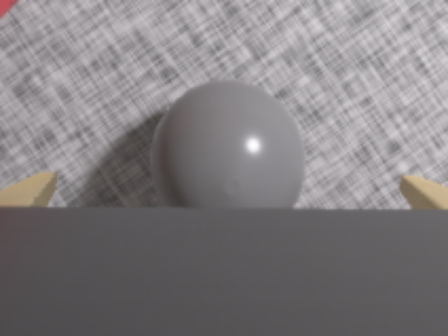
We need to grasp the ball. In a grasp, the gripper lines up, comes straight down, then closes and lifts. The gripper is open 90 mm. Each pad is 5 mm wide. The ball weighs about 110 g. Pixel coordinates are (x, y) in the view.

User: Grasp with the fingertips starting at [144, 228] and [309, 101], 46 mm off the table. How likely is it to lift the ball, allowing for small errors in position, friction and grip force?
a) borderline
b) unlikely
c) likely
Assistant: a
